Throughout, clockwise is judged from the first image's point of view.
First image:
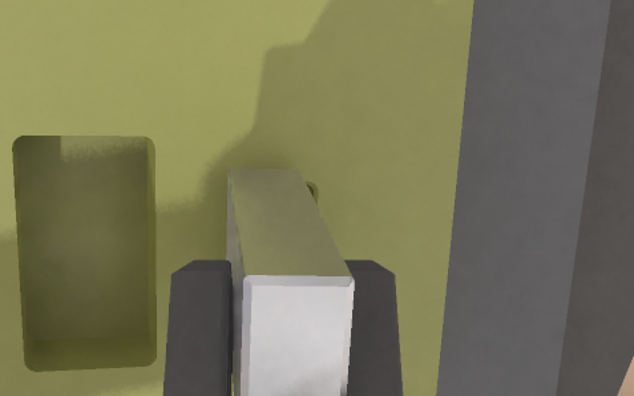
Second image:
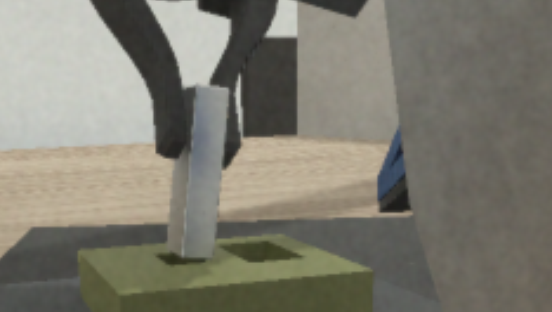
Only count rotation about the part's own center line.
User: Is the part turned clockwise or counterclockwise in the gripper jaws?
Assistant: clockwise
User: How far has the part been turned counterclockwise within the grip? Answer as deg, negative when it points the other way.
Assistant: -2
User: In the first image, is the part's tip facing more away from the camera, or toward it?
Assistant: away
